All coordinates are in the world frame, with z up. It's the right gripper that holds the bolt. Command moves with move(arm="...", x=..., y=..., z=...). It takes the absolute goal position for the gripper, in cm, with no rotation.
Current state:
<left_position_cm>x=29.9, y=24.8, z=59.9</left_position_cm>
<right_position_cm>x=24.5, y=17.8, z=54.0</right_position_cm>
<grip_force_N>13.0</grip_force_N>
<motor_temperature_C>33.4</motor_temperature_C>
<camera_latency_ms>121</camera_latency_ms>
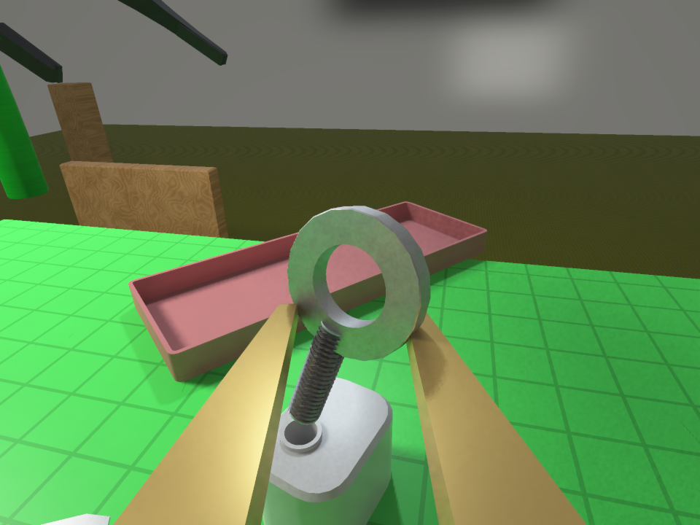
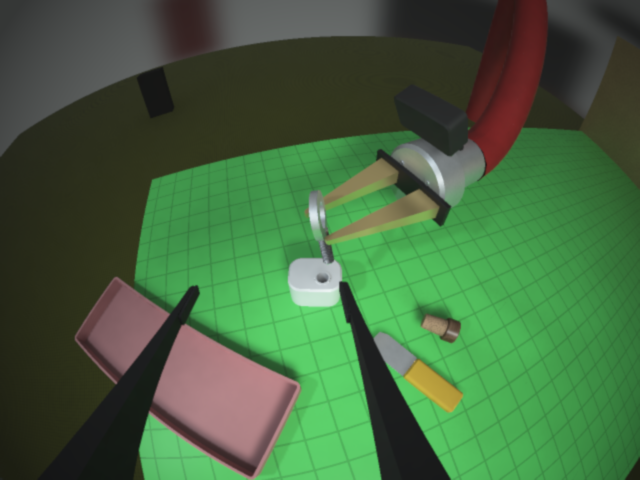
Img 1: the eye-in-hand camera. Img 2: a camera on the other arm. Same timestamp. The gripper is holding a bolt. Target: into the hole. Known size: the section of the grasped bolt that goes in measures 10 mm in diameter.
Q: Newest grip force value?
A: 13.0 N
